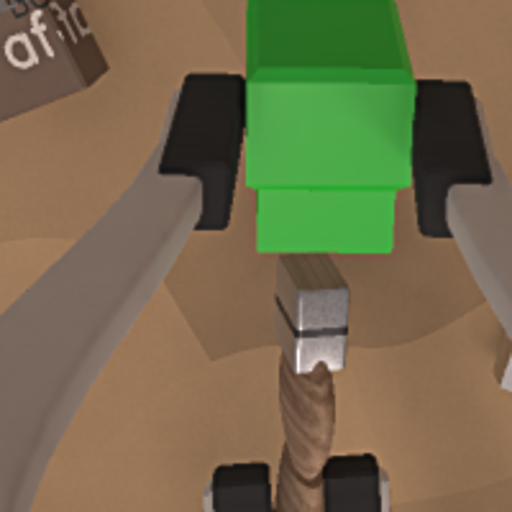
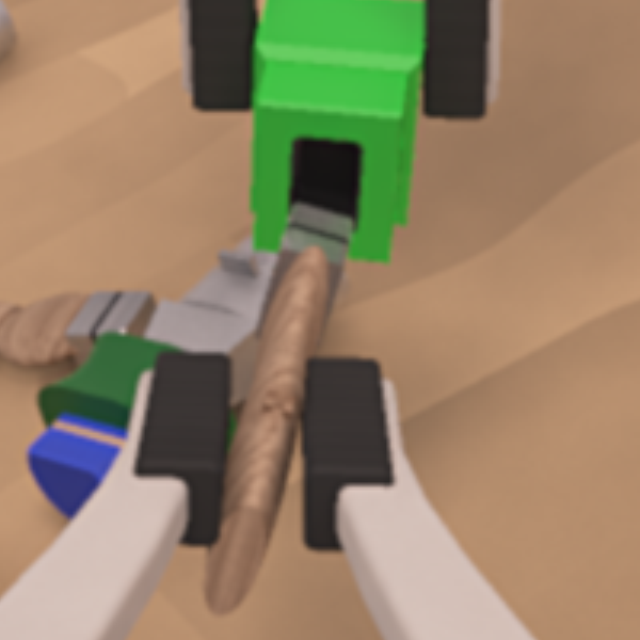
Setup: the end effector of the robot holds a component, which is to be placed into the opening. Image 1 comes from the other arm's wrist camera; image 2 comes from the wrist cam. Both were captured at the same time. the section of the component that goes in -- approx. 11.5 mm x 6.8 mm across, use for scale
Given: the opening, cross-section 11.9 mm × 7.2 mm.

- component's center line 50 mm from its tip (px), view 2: (241,533)
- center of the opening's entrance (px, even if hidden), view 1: (320,209)
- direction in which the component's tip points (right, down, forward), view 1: [0.05, -0.98, -0.19]
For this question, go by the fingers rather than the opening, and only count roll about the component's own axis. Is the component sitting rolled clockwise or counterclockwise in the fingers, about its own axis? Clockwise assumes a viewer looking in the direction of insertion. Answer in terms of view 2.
clockwise
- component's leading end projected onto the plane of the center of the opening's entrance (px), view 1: (315,201)
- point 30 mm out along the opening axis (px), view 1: (313,414)
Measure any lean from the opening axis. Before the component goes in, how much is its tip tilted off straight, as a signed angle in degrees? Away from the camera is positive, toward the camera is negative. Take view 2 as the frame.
+8°
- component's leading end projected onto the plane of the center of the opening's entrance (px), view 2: (319,200)
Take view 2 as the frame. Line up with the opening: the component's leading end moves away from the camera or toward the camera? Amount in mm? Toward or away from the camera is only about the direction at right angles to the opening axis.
toward, 2.1 mm
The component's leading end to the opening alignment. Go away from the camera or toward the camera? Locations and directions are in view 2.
toward
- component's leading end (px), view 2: (310,253)
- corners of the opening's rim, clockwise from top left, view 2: (295,138), (360,144), (354,232), (290,225)
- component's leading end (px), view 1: (312,270)
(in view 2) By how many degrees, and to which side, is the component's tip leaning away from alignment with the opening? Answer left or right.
2 degrees, right
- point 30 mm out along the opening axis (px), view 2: (297,358)
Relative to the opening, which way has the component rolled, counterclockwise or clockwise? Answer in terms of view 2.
clockwise
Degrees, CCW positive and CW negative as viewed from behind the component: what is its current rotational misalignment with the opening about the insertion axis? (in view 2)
-12°
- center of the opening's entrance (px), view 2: (325,185)
